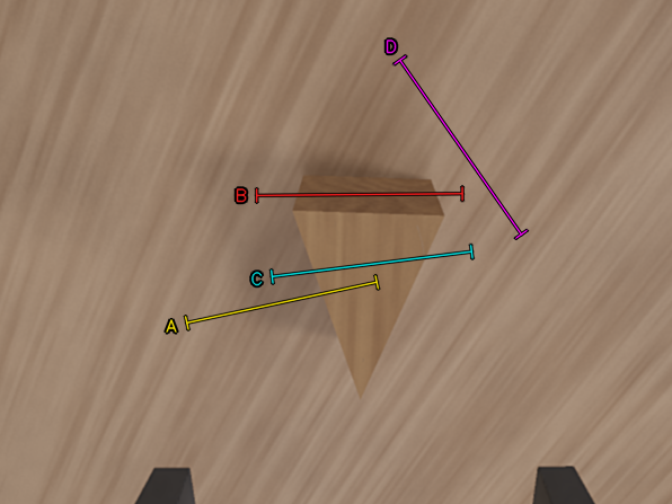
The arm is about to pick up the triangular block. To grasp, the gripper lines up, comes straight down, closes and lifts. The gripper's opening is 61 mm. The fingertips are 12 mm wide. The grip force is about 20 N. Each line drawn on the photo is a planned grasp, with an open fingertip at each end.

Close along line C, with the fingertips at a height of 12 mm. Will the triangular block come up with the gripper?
Yes
